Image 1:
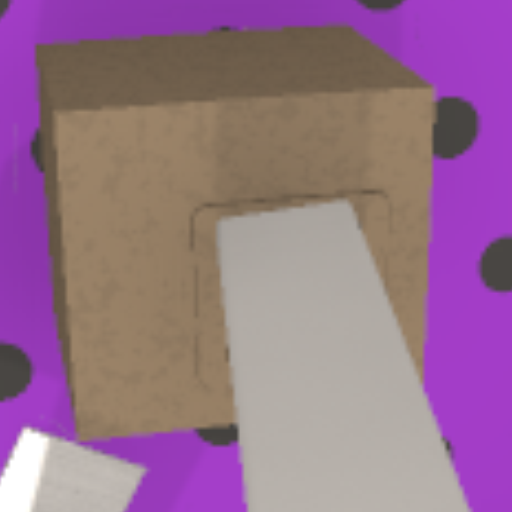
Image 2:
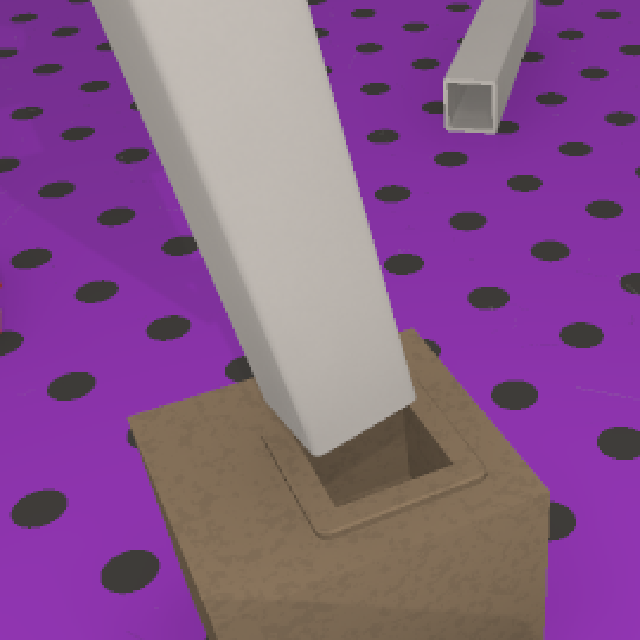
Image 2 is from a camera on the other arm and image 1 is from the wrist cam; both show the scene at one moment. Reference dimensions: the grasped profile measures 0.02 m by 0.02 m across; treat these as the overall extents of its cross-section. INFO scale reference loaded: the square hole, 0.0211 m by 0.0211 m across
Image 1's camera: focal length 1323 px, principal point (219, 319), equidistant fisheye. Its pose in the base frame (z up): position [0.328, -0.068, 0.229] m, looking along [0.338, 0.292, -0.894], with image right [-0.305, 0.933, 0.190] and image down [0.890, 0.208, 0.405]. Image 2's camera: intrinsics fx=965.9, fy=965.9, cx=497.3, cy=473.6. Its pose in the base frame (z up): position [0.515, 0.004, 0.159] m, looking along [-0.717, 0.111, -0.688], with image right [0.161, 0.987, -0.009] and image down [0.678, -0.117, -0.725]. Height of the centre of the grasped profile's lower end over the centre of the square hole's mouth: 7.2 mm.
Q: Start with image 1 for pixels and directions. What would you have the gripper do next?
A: Tilt the grasped profile's rear end 8° right, pivoting on its leading end. Twist it 7° clockwise, as seen from its rear end. Shift the grasped profile 2 mm right and 7 mm toward the bottom of the picture. Then guide it straight in.

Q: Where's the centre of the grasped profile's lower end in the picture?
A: (291, 273)

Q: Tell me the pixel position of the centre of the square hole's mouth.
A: (294, 293)

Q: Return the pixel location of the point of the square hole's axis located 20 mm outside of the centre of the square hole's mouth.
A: (328, 349)

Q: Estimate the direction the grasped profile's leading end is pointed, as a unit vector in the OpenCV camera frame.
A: [-0.04, -0.42, 0.91]

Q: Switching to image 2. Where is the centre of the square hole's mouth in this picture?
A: (370, 448)

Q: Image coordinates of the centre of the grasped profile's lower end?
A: (339, 397)

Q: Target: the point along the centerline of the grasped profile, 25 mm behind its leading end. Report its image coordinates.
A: (296, 277)

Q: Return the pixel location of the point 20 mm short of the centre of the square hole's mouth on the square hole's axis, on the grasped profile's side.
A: (358, 353)

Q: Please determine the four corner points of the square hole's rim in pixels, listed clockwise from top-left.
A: (291, 432), (401, 395), (453, 464), (336, 507)

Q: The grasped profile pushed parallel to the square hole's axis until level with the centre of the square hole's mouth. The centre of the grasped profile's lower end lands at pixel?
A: (344, 430)

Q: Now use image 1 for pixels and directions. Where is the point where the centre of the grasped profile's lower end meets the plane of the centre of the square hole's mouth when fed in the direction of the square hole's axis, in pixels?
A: (280, 255)
